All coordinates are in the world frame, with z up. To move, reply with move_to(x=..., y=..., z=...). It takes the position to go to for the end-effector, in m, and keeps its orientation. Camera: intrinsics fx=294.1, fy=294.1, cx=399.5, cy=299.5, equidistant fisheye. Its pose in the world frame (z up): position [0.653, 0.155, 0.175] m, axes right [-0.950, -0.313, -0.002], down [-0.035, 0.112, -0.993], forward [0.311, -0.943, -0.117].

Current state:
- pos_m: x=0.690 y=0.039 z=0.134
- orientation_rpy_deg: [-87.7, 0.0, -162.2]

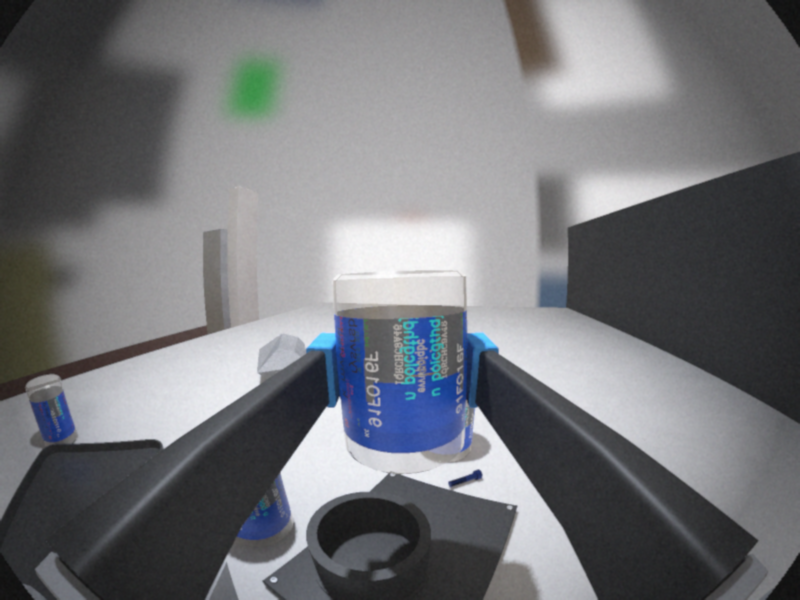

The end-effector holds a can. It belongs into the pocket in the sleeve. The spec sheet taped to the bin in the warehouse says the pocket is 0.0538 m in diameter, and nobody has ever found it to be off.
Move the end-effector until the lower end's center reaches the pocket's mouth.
move_to(x=0.706, y=0.051, z=0.077)
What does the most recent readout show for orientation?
[-87.7, 0.0, -162.2]
